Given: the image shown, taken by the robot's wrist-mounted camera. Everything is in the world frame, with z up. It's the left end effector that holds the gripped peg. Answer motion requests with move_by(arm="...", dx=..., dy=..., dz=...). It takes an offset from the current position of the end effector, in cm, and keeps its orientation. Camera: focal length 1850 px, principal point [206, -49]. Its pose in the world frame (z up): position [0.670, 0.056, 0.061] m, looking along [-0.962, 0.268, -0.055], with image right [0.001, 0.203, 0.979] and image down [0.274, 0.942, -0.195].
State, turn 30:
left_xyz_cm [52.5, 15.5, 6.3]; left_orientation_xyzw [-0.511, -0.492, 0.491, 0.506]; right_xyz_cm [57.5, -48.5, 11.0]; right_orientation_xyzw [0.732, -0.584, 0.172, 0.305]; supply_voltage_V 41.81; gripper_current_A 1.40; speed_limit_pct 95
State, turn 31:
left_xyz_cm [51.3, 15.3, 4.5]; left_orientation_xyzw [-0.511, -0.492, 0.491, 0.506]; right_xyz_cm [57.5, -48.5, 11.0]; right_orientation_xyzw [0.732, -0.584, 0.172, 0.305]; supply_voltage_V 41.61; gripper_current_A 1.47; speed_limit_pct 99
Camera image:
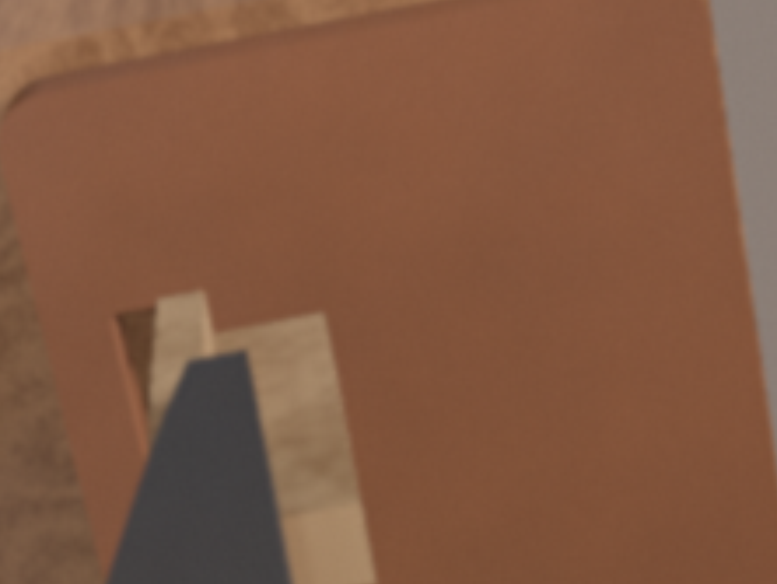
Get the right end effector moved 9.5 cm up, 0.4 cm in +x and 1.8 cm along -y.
move_by(arm="right", dx=0.4, dy=-1.8, dz=9.5)

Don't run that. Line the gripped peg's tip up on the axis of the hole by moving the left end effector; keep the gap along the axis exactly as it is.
move_by(arm="left", dx=0.0, dy=1.0, dz=-0.7)
